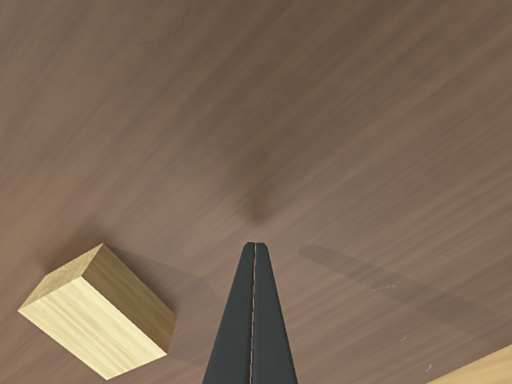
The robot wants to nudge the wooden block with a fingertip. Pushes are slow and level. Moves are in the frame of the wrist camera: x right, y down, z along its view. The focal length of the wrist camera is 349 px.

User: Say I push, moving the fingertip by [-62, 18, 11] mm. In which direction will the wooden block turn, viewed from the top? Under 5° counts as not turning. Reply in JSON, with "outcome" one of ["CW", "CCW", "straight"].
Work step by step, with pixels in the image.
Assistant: The push goes from [255, 246] to [55, 298].
In the image, it goes mostly left.
The center of mass is at [105, 314].
The push's line passes above the center of mass.
Pushing left, above the center of mass, turns it counterclockwise.
Answer: {"outcome": "CCW"}

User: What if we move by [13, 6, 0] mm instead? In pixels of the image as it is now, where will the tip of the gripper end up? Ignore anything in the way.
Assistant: [302, 266]
